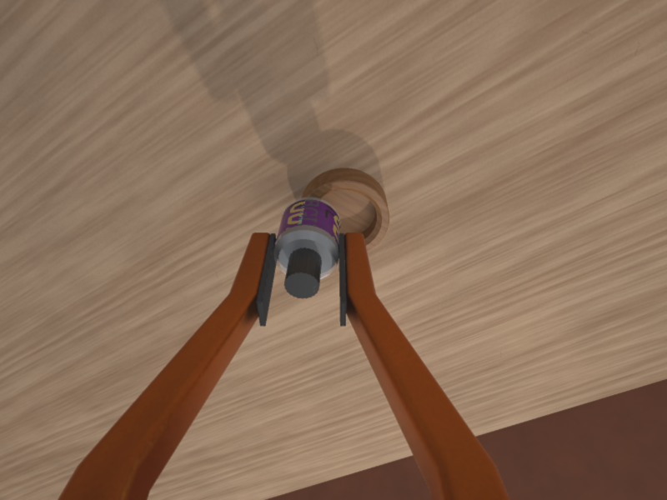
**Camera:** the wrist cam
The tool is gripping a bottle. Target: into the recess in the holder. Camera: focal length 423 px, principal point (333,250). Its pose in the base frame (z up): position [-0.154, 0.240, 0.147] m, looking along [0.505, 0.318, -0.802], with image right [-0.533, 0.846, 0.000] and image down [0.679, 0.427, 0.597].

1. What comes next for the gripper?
Swing the bottle's back end 2.4° right, pivoting on its leading end. Move the bottle 12.2 mm right and 4.1 mm away from the camera. Then guide it straight in.

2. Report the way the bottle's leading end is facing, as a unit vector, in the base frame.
[-0.04, 0.02, -1.00]

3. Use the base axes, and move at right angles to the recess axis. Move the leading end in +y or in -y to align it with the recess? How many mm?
+y, 12.6 mm

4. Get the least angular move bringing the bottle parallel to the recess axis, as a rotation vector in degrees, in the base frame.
[-1, -2, 0]

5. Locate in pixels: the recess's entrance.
(344,221)

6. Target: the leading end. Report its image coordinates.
(311,219)

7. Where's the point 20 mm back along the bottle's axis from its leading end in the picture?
(306,253)

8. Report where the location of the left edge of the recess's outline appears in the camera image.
(310,221)

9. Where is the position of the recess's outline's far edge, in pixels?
(342,248)

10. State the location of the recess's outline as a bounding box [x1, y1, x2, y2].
[311, 192, 377, 248]

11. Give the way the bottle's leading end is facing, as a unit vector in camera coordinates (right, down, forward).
[0.04, -0.61, 0.79]

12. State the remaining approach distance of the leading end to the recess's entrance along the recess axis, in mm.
5.2 mm

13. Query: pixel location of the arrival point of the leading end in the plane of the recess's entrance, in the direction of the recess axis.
(312,211)

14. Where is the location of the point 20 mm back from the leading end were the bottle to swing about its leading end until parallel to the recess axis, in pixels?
(309,252)
